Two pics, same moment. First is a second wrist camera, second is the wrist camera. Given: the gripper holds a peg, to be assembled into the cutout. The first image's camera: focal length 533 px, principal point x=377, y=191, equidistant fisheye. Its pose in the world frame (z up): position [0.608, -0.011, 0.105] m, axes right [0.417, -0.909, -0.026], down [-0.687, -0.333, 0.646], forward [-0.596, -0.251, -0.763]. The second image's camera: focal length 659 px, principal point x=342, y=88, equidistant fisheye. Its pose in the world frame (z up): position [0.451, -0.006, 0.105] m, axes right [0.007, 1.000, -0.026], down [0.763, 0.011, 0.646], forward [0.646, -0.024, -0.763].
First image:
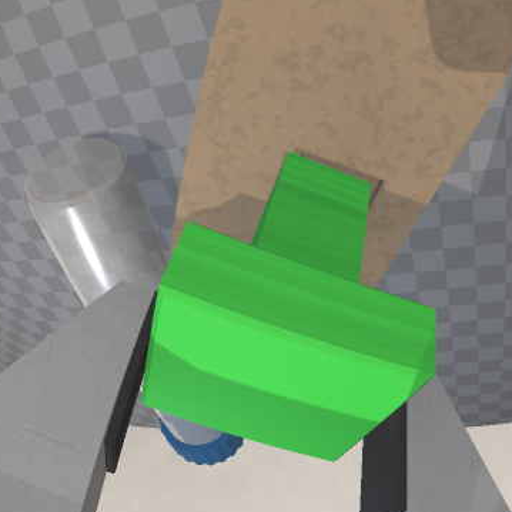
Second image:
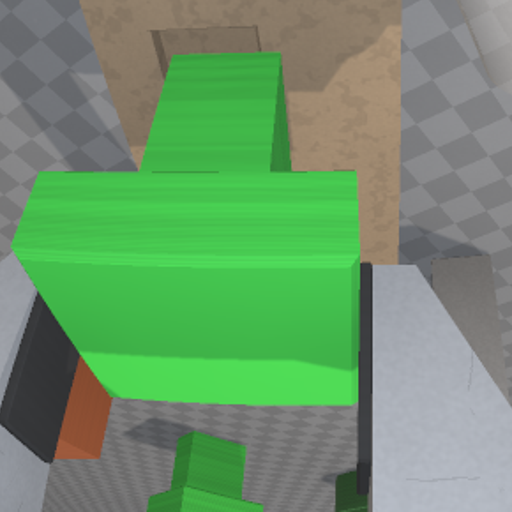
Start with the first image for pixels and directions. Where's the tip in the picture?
x=306, y=215
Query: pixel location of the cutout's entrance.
x=322, y=216
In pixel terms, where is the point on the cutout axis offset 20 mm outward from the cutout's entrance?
x=312, y=284
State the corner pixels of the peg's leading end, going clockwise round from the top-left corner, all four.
x=288, y=151, x=371, y=183, x=322, y=267, x=251, y=242
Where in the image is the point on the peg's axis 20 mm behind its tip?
x=289, y=285
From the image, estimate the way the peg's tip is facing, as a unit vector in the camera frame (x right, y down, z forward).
[0.07, -0.64, 0.77]
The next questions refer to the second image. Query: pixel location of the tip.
x=236, y=118
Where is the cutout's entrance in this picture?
x=215, y=97
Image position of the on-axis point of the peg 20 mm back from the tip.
x=223, y=206
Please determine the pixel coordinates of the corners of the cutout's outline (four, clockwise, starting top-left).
x=149, y=33, x=254, y=28, x=275, y=153, x=184, y=154
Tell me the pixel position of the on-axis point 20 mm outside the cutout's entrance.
x=194, y=180
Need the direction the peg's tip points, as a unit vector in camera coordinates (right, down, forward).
[-0.01, -0.64, 0.77]
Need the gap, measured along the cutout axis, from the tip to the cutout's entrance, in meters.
0.0035
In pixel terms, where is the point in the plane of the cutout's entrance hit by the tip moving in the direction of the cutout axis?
x=239, y=105
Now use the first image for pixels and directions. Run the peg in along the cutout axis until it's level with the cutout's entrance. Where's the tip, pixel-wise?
x=308, y=204
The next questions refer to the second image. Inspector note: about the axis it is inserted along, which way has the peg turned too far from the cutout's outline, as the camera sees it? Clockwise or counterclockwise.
clockwise
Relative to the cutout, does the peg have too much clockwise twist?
Yes.
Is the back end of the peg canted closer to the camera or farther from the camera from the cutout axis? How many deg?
1° closer
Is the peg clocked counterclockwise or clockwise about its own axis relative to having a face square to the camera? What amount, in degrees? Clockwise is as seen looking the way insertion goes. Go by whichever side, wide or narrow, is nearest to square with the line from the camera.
13° counterclockwise
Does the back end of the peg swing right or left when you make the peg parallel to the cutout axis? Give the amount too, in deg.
2° left
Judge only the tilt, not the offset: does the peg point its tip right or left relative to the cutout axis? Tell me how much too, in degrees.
2° left
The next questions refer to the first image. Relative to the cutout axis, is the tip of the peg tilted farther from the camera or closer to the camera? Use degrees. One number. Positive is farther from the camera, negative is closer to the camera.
0
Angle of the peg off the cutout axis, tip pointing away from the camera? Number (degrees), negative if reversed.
0
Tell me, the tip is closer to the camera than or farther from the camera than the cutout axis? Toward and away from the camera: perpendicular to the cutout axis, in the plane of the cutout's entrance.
closer
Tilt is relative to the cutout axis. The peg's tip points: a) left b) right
b
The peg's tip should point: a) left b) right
a
